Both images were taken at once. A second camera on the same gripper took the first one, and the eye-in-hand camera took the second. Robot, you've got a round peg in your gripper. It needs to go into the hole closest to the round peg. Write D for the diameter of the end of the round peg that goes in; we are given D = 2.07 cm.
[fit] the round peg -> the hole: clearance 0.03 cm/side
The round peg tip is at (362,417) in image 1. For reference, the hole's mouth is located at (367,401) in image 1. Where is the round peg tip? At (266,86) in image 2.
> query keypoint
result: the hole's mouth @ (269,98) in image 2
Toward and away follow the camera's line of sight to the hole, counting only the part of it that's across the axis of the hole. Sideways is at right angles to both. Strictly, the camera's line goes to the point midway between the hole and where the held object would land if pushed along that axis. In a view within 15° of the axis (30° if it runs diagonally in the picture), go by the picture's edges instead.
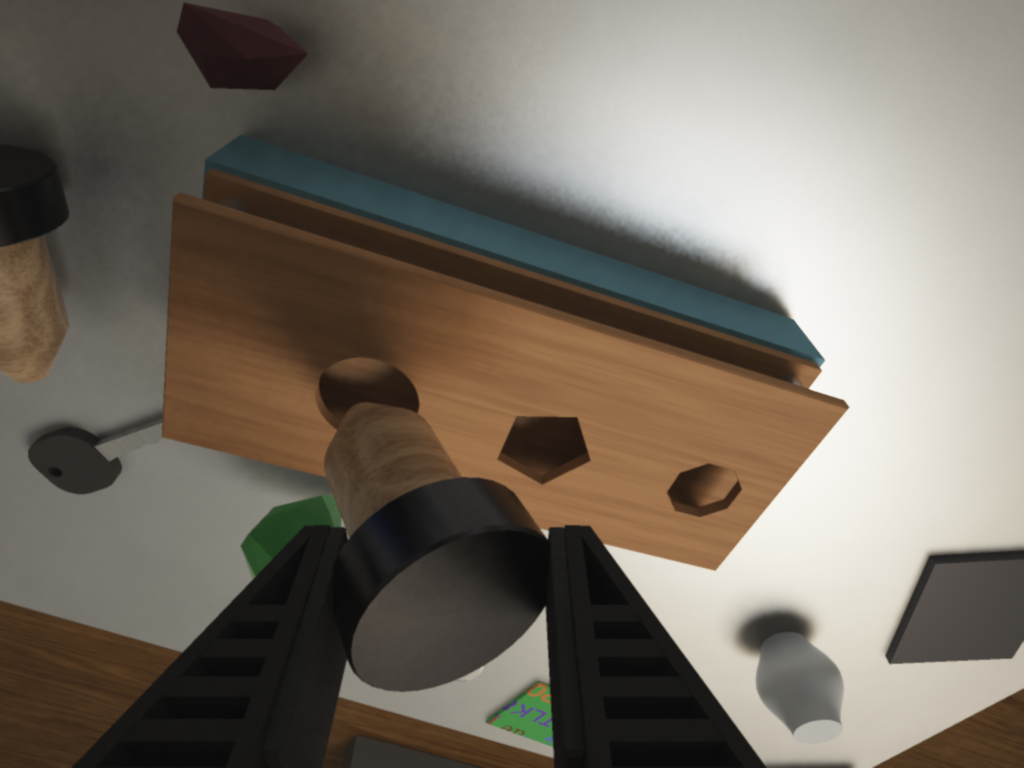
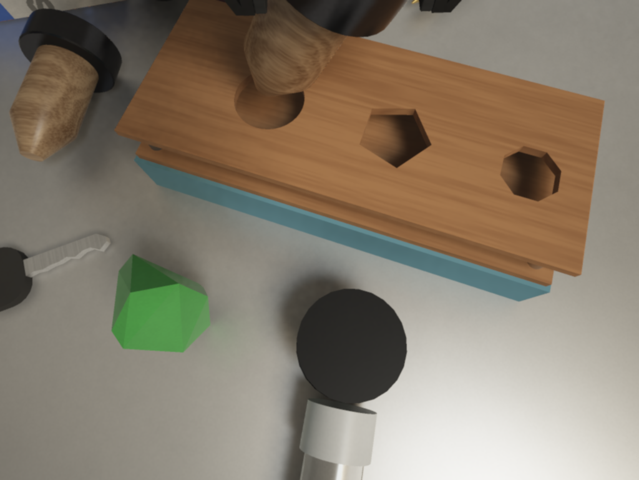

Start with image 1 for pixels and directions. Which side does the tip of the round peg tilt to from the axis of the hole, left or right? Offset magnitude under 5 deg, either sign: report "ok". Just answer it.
left
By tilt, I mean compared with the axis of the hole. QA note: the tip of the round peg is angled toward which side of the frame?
Left
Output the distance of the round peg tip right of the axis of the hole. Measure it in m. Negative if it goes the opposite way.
0.000
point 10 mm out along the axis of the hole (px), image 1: (357,432)
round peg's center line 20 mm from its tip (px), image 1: (394,480)
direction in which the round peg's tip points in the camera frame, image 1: [-0.45, -0.50, 0.74]
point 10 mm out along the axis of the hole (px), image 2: (264,75)
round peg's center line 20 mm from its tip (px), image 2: (293,36)
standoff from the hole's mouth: 0.006 m
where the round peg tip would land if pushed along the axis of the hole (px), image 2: (269,98)
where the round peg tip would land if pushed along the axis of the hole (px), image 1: (367,400)
